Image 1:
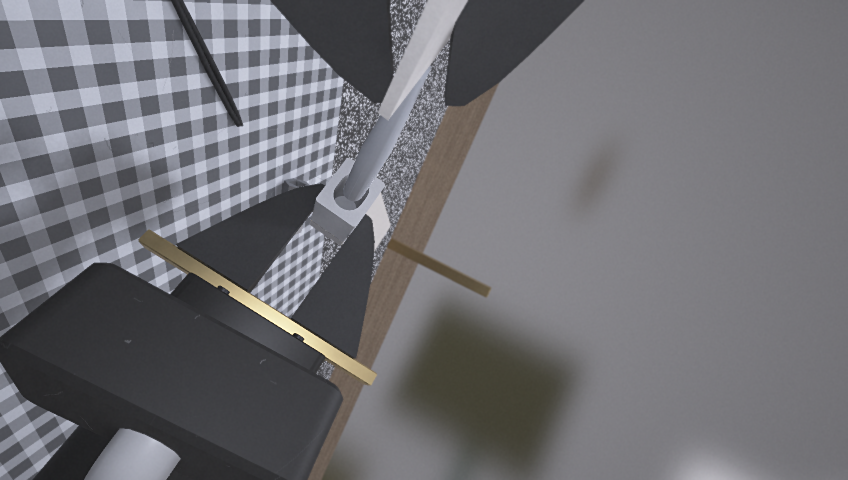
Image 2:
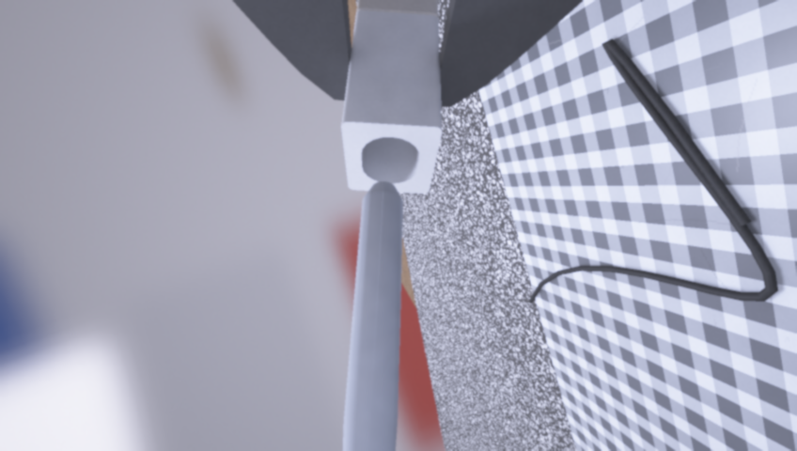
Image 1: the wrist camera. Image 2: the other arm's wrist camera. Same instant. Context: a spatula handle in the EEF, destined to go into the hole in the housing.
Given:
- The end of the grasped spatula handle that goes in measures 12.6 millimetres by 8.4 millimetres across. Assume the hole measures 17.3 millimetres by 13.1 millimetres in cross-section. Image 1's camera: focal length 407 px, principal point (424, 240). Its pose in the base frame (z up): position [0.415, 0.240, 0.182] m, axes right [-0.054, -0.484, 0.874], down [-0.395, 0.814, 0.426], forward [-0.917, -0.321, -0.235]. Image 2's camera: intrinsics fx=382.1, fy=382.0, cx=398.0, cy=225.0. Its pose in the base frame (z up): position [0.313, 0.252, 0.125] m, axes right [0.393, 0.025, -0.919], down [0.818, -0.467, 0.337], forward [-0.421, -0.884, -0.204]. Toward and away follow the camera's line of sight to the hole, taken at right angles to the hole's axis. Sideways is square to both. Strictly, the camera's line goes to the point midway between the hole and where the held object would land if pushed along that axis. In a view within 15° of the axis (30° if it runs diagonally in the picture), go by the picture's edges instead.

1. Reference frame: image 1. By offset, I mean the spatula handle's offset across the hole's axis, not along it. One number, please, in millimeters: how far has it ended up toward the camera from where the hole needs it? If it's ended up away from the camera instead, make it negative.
+2 mm
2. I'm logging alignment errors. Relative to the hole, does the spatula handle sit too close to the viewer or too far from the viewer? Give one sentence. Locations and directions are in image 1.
It sits too close to the viewer.
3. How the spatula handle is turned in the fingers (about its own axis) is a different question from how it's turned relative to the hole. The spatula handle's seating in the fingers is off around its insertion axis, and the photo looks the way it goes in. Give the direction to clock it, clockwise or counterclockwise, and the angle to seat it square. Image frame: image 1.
counterclockwise, 31°
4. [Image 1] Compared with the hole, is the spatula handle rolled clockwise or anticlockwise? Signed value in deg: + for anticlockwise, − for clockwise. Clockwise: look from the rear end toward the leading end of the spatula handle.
0
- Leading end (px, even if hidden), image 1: (354, 190)
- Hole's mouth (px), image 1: (351, 191)
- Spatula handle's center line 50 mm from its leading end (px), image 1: (381, 141)
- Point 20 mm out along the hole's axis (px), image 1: (359, 177)
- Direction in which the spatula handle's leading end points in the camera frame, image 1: [-0.32, 0.18, 0.93]
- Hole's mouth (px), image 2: (390, 162)
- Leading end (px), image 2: (383, 191)
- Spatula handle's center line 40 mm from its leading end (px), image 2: (372, 394)
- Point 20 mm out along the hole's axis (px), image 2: (386, 240)
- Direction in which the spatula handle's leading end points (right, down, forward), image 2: [0.03, -0.88, 0.47]
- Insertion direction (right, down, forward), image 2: [0.03, -0.88, 0.47]
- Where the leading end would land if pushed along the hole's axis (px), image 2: (385, 157)
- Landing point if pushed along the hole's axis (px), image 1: (351, 196)
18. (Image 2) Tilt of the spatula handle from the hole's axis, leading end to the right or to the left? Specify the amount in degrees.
0°
